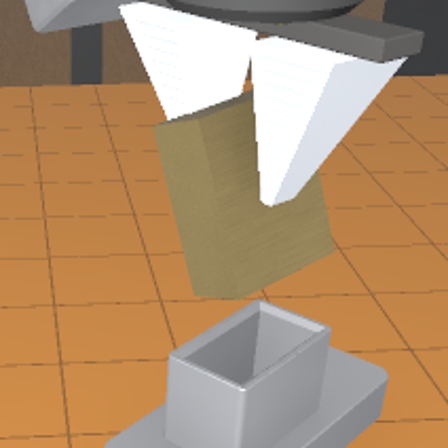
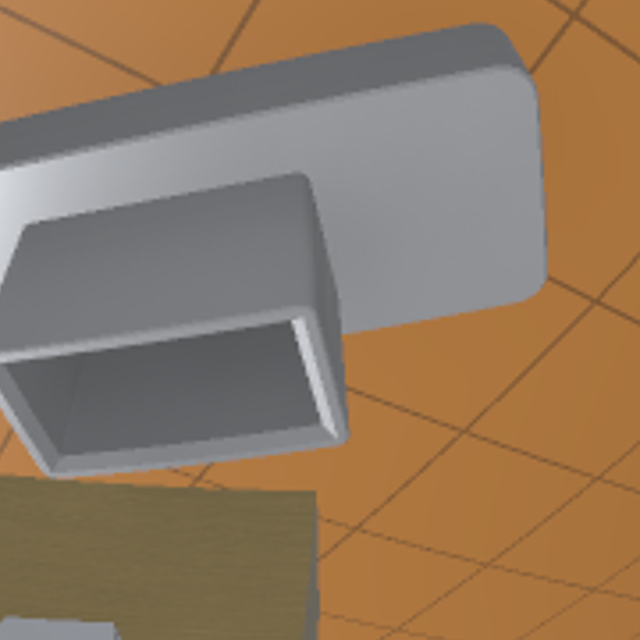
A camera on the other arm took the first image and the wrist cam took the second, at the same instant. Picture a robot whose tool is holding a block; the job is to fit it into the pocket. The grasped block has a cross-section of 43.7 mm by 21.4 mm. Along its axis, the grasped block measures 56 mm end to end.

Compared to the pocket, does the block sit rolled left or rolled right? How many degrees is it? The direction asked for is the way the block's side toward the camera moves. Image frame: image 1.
Left, 10 degrees
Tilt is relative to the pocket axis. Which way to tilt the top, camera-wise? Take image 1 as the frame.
Toward the camera.
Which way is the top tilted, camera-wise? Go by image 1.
Away from the camera.
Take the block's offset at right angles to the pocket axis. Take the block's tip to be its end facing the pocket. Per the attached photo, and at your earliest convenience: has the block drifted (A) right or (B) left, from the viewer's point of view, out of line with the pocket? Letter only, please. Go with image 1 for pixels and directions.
A
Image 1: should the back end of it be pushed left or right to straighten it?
right
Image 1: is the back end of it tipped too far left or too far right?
left
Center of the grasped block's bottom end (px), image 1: (264, 273)
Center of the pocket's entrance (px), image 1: (251, 340)
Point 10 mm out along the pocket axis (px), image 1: (254, 315)
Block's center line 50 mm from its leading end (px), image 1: (231, 122)
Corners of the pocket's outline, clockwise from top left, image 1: (183, 354), (261, 305), (318, 327), (241, 381)
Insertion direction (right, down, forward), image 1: [0.01, 0.85, 0.53]
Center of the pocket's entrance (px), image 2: (162, 406)
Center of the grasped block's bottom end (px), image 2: (155, 549)
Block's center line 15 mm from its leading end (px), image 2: (130, 621)
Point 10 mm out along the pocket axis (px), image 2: (156, 456)
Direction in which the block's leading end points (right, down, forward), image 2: [0.08, -0.22, 0.97]
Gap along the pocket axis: 26 mm
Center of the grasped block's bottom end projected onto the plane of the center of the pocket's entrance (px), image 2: (171, 410)
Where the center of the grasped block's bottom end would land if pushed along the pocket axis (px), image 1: (256, 340)
